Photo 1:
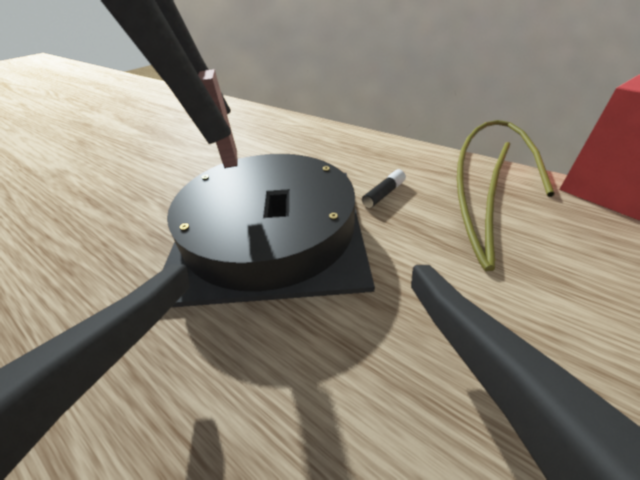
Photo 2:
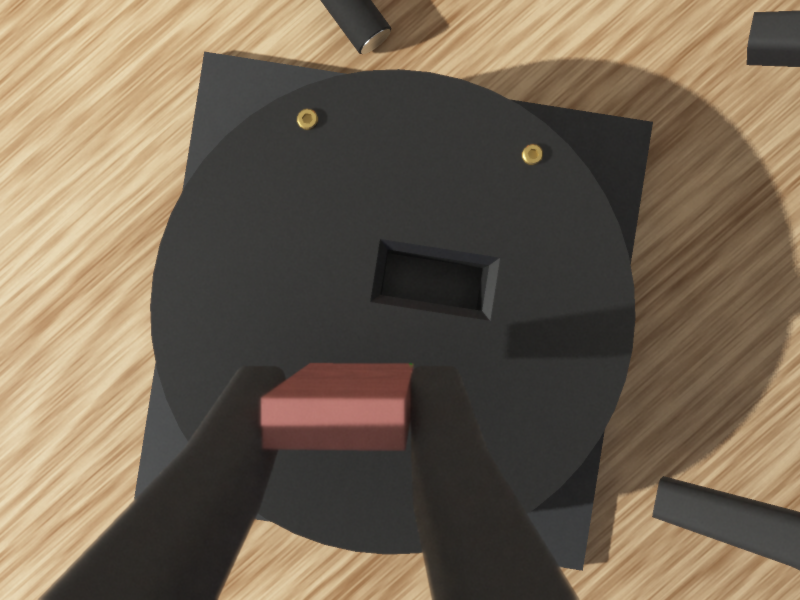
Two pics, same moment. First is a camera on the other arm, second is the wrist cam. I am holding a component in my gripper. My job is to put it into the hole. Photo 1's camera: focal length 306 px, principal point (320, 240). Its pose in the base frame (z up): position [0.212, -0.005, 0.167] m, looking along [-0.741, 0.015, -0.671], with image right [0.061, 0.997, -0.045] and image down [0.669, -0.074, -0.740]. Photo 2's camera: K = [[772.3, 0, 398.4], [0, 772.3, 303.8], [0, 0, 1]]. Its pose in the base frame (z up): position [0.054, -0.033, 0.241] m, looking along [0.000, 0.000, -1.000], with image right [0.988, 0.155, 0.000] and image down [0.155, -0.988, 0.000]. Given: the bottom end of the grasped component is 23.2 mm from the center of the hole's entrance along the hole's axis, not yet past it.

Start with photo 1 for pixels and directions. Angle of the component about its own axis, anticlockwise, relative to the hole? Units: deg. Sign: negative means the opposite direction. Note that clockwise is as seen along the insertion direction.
9
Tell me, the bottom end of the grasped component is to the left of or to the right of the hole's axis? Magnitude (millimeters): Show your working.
Tip at (231, 159), hole at (277, 202)
Gap along the axis ≈ 23.2 mm
Pushed straight in, it lands at (240, 194)
Its miss has a component of 34.2 px to the left
Scale that way ≈ 1.67 px/mm
Offset = 34.2 / 1.67 = 20.5 mm
Final answer: 20.5 mm left
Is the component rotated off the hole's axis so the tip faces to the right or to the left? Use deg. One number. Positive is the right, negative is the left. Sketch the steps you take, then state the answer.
Tip at (231, 159)
30 mm back along its center line: (214, 104)
If it were straight, that would be at (216, 105)
The difference has a component of 2.2 px to the left
At about 2.04 px/mm, that's 2.2 / 2.04 = 1.1 mm
Its tail end leans asin(1.1 / 30) = 2° that way, so its tip points to the right
Final answer: 2
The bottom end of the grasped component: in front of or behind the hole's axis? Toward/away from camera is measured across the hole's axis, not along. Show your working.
Tip at (231, 159), hole at (277, 202)
Gap along the axis ≈ 23.2 mm
Pushed straight in, it lands at (240, 194)
Its miss has a component of 15.4 px away from the viewer
Scale that way ≈ 0.91 px/mm
Offset = 15.4 / 0.91 = 16.9 mm
Final answer: behind
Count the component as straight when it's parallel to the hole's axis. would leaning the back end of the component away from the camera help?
no
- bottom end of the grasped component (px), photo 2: (361, 381)
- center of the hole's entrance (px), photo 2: (435, 279)
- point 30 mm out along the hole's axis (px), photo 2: (442, 274)
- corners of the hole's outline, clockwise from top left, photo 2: (387, 248), (490, 264), (483, 310), (380, 294)
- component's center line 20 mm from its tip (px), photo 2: (350, 397)
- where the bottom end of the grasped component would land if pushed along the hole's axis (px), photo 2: (366, 371)
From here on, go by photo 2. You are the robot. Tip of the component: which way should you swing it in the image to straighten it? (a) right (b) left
b
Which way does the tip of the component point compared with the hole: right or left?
Right
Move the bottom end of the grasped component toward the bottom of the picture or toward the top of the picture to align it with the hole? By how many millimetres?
21.3 mm up
